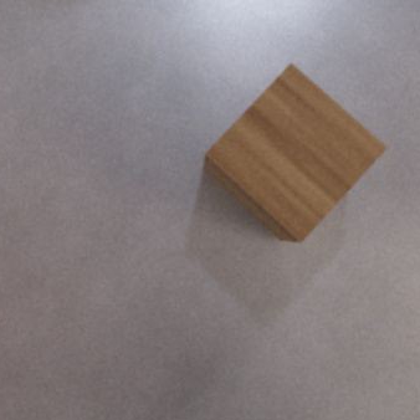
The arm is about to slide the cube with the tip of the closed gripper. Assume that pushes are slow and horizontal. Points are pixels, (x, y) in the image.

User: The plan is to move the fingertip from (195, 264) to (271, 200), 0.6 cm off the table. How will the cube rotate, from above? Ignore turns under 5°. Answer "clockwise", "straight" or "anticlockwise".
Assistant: anticlockwise
